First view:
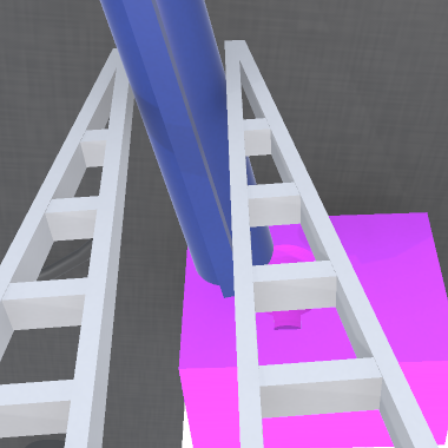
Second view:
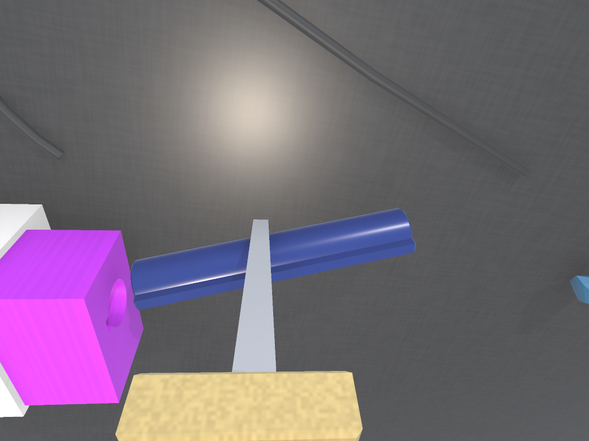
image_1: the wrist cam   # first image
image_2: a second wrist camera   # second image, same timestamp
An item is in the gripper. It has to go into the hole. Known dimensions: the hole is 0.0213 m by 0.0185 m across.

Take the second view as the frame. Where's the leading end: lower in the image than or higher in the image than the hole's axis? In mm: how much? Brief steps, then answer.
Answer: Leading end at (138,283), hole at (118,303)
Gap along the axis ≈ 9.5 mm
Pushed straight in, it lands at (112,283)
Its miss has a component of 20.0 px up in the image
Scale that way ≈ 2.71 px/mm
Offset = 20.0 / 2.71 = 7.4 mm
Answer: 7.4 mm higher

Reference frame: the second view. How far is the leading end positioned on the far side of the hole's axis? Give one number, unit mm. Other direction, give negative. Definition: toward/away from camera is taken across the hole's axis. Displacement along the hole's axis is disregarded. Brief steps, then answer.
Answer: The second view: leading end at (138,283), hole at (118,303)
The first view: leading end at (234,255), hole at (285,279)
Let g be the gap along the axis, d the offset away from the second view's camera, and s the offset downward in the second view
s ≈ -7.4 mm
In the second view it looks 6.4 mm out along the axis: 0.94 g + 0.33 d + 0.01 s = 6.4
In the first view it looks -10.7 mm across the axis (right is positive): 0.69 d + 0.73 s = -10.7
Solving: g = 9.6 mm, d = -7.7 mm
Answer: -7.7

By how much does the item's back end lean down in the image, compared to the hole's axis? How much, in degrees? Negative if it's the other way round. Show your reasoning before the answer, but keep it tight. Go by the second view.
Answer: Leading end at (138,283)
50 mm back along its center line: (271,256)
If it were straight, that would be at (273,283)
The difference has a component of 26.6 px up in the image
At about 2.63 px/mm, that's 26.6 / 2.63 = 10.1 mm
Its back end leans asin(10.1 / 50) = 12° that way, so its leading end points down in the image
Answer: -12

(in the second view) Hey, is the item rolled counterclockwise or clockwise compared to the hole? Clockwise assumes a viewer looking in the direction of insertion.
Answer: Counterclockwise

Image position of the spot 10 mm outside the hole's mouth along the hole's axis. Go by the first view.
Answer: (284,250)

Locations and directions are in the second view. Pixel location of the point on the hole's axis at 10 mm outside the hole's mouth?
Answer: (144,303)

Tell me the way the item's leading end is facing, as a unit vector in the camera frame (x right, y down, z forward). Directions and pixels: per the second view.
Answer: [-0.98, 0.19, -0.09]

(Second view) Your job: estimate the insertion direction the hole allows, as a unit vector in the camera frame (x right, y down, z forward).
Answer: [-1.00, -0.01, -0.09]

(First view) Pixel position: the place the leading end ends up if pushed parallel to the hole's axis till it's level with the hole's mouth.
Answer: (237,282)
